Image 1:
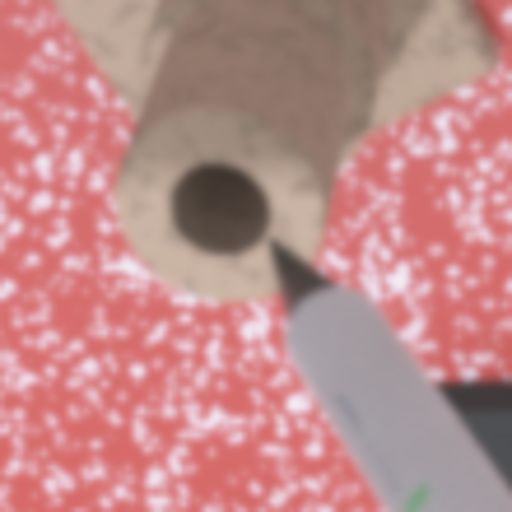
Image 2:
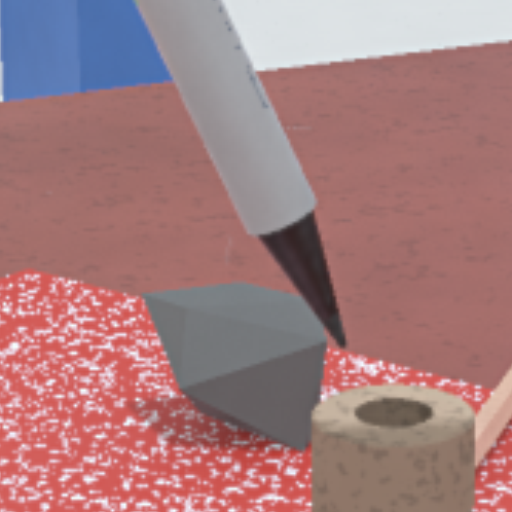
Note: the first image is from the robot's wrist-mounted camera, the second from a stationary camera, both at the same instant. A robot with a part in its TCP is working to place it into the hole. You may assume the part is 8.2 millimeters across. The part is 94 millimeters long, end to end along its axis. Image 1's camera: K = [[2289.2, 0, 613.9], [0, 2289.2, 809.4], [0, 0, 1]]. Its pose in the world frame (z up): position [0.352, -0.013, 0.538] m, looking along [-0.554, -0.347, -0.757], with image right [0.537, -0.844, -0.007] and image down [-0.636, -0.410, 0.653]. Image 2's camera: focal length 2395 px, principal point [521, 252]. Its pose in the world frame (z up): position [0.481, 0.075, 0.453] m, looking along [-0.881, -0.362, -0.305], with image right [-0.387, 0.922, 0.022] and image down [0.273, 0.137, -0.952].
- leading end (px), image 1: [272, 242]
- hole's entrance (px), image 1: [220, 210]
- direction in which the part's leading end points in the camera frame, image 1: [-0.40, -0.61, 0.68]
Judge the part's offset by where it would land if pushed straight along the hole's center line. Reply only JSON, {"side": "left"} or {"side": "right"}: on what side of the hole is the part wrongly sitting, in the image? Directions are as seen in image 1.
{"side": "right"}
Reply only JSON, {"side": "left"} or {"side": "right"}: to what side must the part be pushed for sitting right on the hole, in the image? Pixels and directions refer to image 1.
{"side": "left"}
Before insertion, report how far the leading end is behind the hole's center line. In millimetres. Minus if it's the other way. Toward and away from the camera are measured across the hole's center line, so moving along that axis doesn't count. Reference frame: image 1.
-3.2
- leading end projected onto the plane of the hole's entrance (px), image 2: [344, 419]
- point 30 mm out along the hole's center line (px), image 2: [395, 152]
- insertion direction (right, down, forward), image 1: [0.01, -0.65, 0.76]
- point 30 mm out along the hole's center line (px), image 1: [167, 388]
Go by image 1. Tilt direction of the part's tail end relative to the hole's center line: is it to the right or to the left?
right
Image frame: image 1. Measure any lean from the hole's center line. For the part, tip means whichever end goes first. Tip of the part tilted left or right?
Left
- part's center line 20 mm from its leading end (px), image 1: [349, 356]
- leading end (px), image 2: [344, 346]
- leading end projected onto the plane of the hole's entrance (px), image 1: [284, 196]
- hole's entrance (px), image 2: [393, 412]
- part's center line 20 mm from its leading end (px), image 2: [267, 187]
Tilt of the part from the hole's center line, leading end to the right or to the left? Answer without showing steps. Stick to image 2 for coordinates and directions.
right
